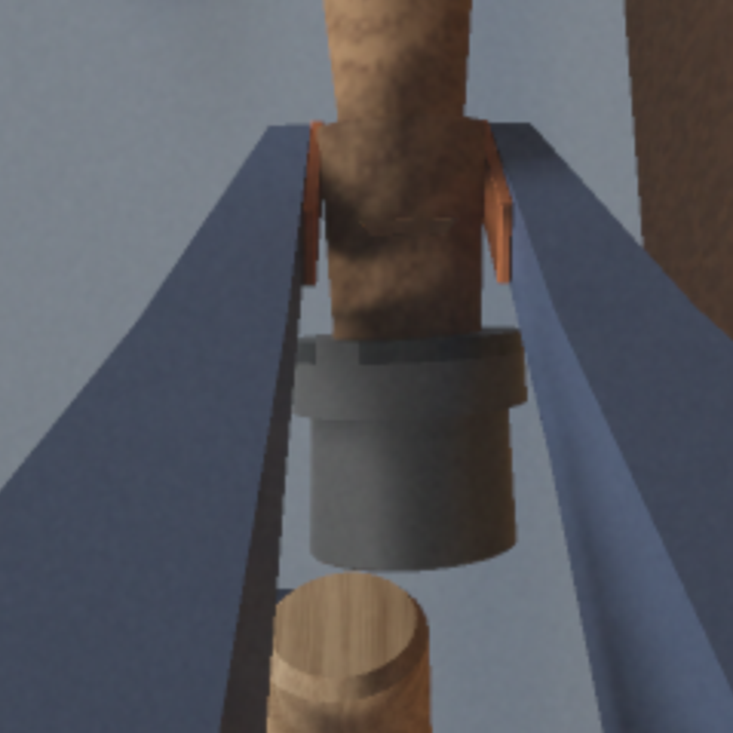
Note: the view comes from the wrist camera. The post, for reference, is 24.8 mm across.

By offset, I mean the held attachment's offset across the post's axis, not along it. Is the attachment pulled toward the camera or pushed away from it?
pulled
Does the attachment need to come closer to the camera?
No.
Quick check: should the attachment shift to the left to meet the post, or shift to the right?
It should shift to the left.
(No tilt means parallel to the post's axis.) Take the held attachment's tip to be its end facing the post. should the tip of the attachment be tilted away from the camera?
yes
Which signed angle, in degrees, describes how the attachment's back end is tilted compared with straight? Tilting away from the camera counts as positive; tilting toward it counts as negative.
+21°
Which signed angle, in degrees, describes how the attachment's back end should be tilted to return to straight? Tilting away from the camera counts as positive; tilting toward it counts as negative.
-21°
